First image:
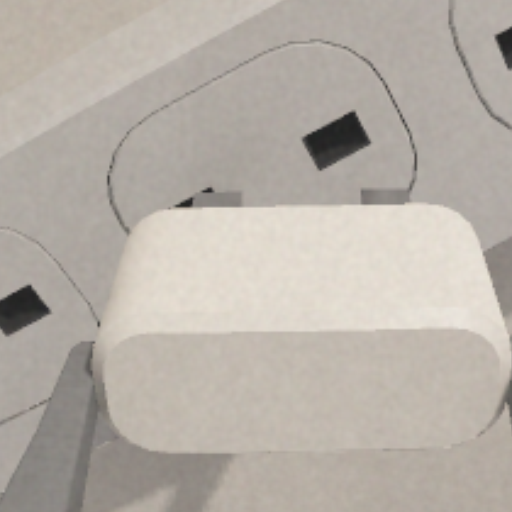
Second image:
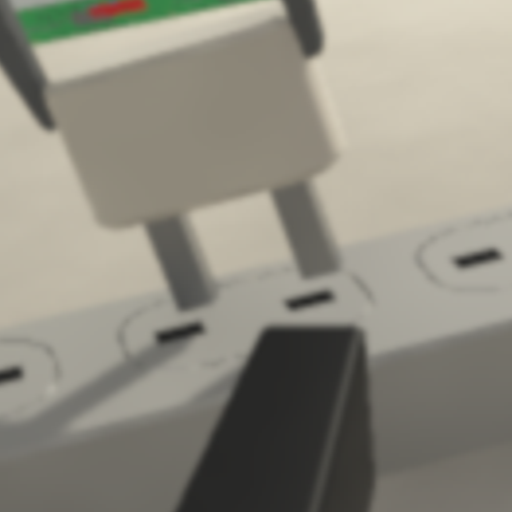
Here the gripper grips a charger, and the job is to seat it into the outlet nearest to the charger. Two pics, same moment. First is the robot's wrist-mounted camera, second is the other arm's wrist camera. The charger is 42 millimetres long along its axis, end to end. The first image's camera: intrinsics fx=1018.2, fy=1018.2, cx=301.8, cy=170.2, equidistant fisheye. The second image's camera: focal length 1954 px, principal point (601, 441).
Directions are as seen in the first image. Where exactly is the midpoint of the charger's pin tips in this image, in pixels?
(301, 202)

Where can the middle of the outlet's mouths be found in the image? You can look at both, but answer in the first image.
(265, 178)

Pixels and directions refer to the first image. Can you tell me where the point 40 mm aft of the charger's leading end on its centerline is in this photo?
(301, 383)

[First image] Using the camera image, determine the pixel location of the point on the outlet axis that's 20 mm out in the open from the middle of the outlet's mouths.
(289, 255)

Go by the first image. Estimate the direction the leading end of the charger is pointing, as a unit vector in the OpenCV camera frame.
[0.00, -0.42, 0.91]

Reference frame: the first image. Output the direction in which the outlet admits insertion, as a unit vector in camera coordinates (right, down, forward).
[-0.18, -0.45, 0.88]

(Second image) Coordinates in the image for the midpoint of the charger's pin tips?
(261, 289)

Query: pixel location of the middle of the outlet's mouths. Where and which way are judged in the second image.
(245, 316)

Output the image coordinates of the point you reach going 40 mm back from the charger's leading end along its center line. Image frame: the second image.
(171, 53)

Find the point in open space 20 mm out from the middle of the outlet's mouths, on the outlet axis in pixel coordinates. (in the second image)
(220, 201)

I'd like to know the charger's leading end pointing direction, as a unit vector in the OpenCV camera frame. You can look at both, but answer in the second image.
[0.28, 0.88, 0.38]

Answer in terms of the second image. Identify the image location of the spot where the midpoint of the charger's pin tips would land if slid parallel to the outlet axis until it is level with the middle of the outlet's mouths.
(267, 317)

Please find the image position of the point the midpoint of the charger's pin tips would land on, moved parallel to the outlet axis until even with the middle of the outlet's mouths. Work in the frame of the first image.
(295, 184)

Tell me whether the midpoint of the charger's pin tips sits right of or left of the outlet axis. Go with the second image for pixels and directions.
right

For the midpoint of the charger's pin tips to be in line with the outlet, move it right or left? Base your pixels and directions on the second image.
left

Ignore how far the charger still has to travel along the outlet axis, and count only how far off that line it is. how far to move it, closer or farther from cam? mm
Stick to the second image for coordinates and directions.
farther, 3 mm

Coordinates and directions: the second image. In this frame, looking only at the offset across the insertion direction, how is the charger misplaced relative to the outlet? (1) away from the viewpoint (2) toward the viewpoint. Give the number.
2

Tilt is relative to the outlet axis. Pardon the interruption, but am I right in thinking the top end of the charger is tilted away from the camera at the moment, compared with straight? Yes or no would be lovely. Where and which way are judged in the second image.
Yes

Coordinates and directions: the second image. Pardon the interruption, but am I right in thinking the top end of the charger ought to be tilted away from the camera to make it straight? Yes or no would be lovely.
No

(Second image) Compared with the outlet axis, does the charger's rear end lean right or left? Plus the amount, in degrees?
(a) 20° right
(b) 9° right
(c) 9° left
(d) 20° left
c

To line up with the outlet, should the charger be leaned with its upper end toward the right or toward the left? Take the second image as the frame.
Its upper end should be leaned toward the right.

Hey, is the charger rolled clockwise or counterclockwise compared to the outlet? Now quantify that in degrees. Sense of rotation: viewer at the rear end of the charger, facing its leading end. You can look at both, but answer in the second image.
clockwise, 26°

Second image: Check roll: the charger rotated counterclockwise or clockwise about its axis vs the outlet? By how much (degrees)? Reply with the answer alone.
clockwise, 26°

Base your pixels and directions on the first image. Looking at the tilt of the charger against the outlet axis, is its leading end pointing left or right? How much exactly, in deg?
right, 9°

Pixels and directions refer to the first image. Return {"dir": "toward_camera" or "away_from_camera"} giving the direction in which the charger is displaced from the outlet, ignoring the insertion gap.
{"dir": "away_from_camera"}

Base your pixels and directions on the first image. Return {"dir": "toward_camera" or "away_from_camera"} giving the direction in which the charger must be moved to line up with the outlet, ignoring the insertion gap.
{"dir": "toward_camera"}
